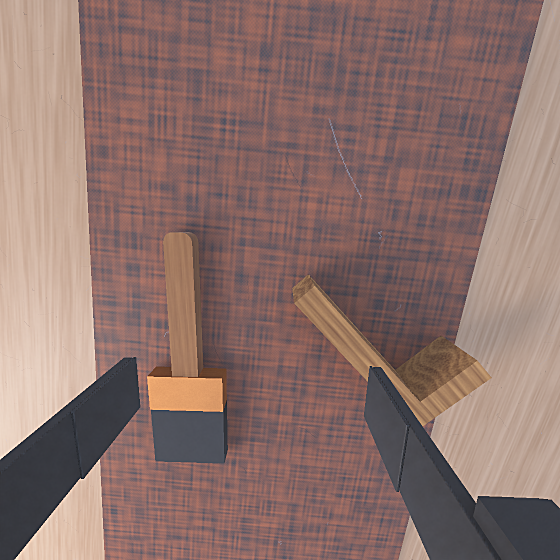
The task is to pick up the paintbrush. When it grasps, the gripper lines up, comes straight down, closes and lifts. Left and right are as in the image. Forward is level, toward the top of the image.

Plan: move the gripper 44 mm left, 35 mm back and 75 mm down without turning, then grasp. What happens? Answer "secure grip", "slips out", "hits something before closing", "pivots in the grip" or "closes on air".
secure grip

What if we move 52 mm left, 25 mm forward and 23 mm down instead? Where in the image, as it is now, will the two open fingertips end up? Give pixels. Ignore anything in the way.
[50, 305] and [243, 313]

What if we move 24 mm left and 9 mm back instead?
[84, 402] and [307, 411]

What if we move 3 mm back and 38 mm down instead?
[176, 345] and [344, 352]

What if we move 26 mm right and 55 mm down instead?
[230, 329] and [381, 335]
